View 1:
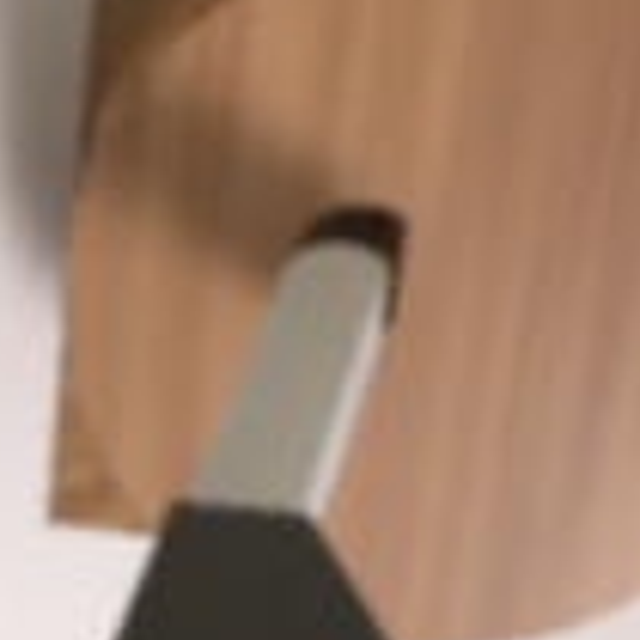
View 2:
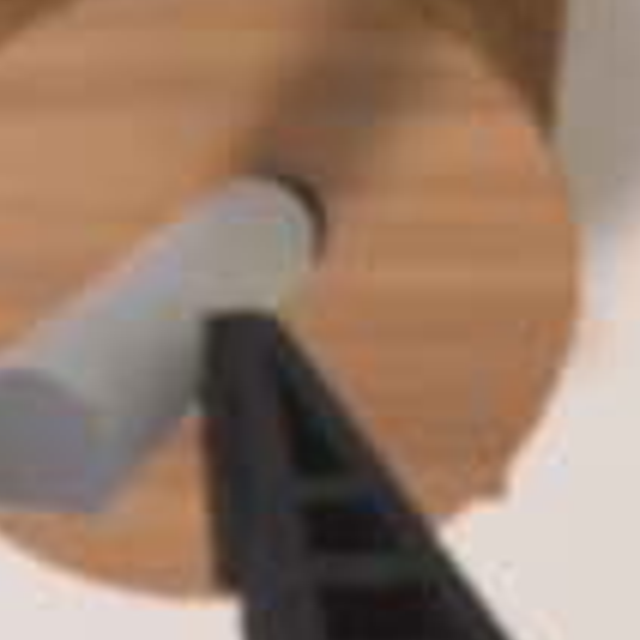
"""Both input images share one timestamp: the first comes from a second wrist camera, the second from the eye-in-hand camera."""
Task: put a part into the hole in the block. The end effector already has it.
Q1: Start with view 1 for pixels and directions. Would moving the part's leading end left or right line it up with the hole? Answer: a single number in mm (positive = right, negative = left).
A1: 2
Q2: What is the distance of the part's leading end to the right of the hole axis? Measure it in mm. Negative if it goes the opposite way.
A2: -2
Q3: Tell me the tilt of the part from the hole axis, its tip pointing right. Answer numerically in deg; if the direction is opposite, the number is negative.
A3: 16.8
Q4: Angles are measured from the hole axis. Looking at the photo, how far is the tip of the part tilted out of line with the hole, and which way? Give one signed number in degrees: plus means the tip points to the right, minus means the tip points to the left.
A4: 16.8°
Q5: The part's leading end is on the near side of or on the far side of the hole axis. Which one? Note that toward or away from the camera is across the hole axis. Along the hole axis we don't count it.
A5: far side
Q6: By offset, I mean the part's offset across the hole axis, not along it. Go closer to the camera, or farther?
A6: Closer.
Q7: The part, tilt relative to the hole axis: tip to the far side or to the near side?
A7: near side
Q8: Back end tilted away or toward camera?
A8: away
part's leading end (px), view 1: (345, 299)
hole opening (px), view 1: (361, 268)
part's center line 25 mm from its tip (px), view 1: (284, 463)
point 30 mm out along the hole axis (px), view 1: (381, 380)
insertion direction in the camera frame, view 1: [0.01, -0.47, 0.88]
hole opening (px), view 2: (265, 231)
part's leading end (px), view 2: (252, 238)
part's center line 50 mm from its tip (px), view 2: (112, 373)
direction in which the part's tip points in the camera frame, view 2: [0.30, -0.24, 0.92]
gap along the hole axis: 5 mm
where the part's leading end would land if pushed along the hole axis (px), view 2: (249, 217)
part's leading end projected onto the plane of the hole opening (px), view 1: (342, 283)
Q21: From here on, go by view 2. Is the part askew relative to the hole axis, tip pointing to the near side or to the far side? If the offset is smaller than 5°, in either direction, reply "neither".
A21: far side
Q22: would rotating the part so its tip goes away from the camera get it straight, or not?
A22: no
